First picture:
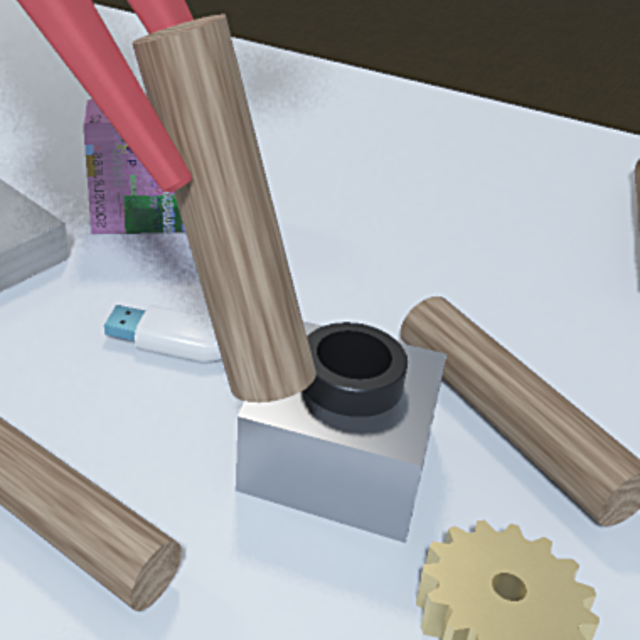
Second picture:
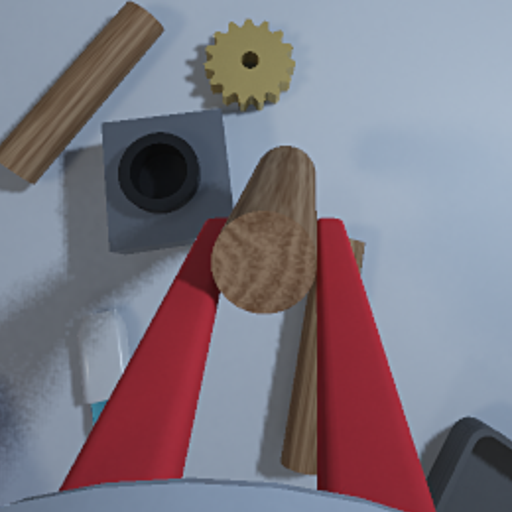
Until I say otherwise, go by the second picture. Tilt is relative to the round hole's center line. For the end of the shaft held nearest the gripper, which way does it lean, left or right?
left

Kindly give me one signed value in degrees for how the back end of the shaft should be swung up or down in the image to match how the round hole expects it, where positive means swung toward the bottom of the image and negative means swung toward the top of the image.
-21°

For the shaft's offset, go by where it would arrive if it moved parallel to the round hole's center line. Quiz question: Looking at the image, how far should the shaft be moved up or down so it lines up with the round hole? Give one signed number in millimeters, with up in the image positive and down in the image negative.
+4.7 mm

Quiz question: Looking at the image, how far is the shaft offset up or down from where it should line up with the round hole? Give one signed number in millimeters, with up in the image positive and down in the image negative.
-4.7 mm

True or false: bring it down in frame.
False

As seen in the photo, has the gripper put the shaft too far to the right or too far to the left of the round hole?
It has put it too far to the right.

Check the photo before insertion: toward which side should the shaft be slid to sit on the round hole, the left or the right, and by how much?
The left, 42.9 mm
